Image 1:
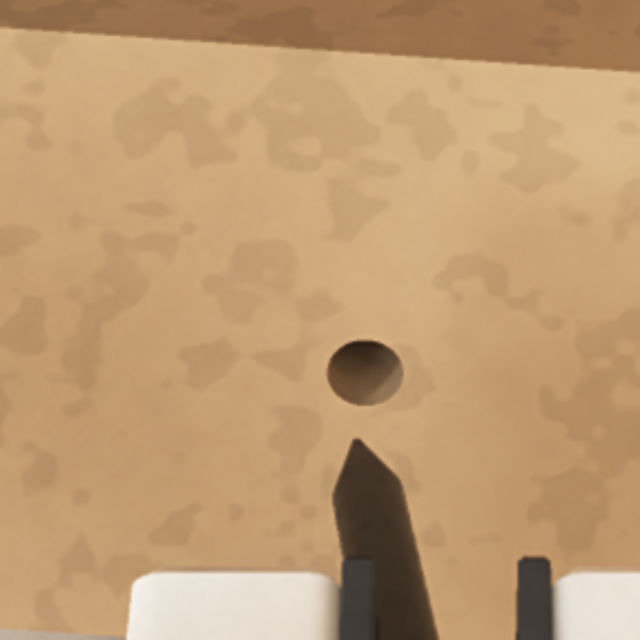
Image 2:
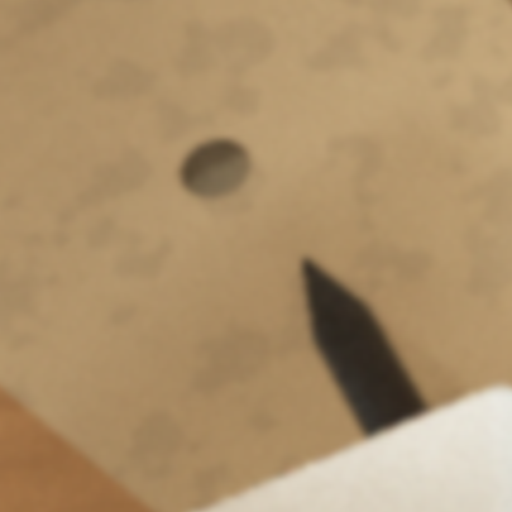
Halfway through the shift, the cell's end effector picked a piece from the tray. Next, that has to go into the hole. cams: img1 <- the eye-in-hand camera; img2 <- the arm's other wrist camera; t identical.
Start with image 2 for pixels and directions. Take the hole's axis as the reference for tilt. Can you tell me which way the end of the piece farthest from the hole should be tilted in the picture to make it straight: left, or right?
Left
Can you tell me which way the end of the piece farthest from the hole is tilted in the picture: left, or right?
Right
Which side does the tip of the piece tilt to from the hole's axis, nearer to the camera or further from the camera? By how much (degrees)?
5.7° nearer
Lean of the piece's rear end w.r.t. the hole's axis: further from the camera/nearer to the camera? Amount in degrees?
5.7° further
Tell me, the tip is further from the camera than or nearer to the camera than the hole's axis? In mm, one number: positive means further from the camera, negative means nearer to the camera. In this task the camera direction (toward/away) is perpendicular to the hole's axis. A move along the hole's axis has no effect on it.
-1
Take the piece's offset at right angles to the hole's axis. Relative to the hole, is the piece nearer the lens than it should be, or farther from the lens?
Nearer
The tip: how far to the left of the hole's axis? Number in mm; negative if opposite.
-2
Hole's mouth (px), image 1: (365, 373)
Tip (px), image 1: (356, 442)
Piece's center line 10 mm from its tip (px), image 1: (385, 577)
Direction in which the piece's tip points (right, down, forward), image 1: [-0.14, -0.26, 0.96]
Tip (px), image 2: (305, 260)
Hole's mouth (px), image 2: (215, 169)
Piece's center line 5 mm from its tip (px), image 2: (349, 338)
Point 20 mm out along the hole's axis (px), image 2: (314, 471)
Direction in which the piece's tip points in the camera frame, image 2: [-0.43, -0.48, 0.77]
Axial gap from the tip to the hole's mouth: 9 mm
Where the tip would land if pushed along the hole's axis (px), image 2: (258, 132)
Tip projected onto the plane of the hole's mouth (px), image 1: (364, 320)
